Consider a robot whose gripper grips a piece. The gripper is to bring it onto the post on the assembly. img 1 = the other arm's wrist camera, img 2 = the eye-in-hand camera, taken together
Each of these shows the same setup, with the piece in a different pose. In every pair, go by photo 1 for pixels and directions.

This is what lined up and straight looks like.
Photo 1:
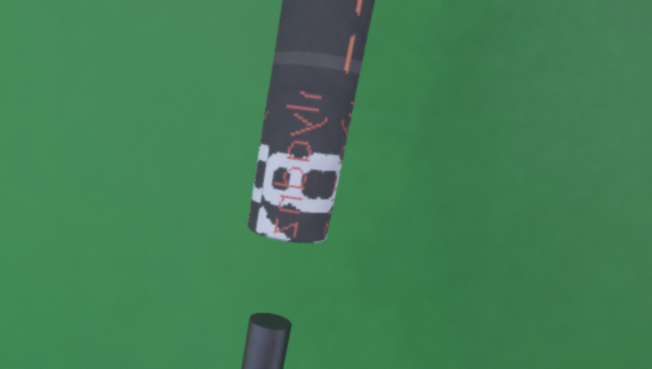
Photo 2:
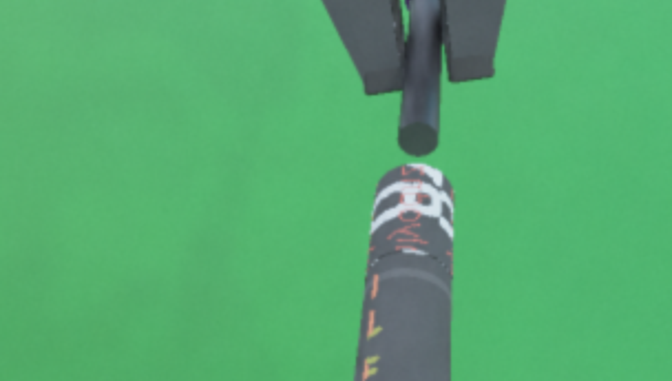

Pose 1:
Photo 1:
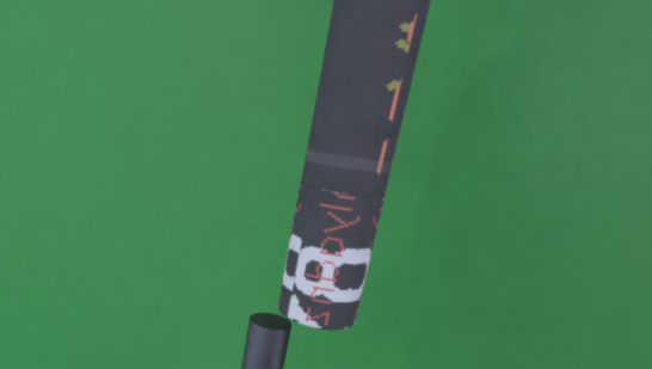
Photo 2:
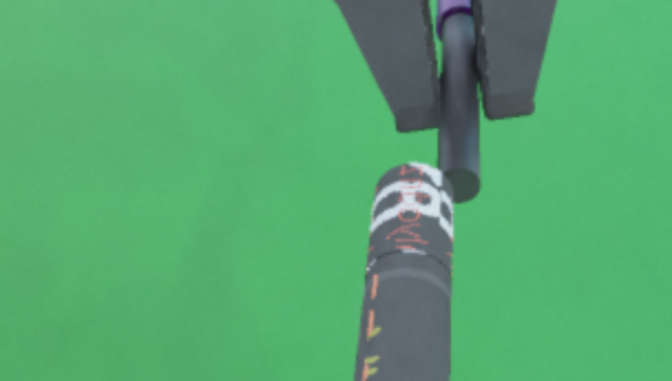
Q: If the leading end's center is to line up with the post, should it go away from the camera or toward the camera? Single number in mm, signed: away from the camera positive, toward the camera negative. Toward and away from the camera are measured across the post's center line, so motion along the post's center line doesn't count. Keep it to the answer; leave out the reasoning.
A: 0.6
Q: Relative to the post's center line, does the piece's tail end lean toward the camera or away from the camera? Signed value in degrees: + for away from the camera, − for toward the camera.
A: 0
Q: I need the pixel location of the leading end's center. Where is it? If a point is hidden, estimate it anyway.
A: [315, 314]
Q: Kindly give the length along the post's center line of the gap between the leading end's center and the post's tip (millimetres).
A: 2.6

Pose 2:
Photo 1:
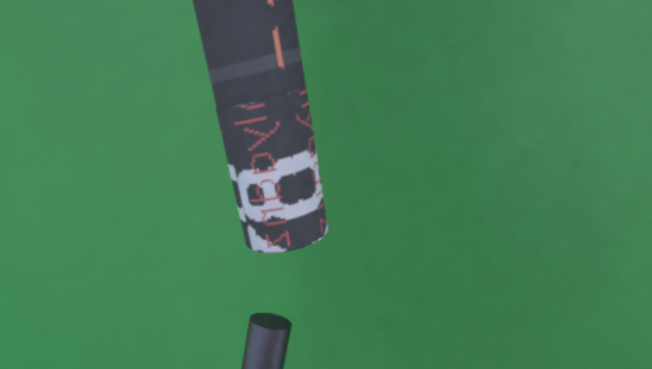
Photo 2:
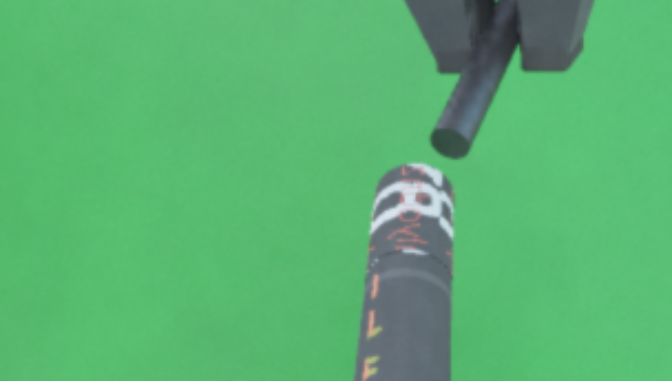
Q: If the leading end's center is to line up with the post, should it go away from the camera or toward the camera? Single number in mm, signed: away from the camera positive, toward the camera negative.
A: 2.9
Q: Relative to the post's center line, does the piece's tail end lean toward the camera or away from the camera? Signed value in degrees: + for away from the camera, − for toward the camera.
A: -8
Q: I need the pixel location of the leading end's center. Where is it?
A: [286, 237]
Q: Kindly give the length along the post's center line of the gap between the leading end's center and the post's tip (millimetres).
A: 13.7

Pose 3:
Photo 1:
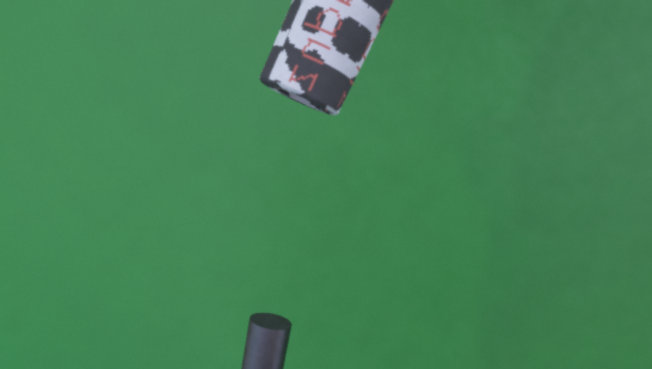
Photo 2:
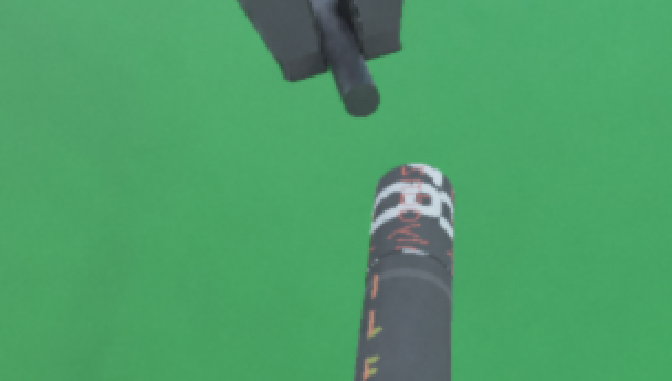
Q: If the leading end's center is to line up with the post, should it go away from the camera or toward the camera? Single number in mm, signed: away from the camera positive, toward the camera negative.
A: 0.7
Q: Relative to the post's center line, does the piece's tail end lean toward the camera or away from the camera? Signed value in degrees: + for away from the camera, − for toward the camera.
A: 3
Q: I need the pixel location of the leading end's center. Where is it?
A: [297, 98]
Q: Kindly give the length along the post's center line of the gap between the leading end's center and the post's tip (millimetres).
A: 31.5
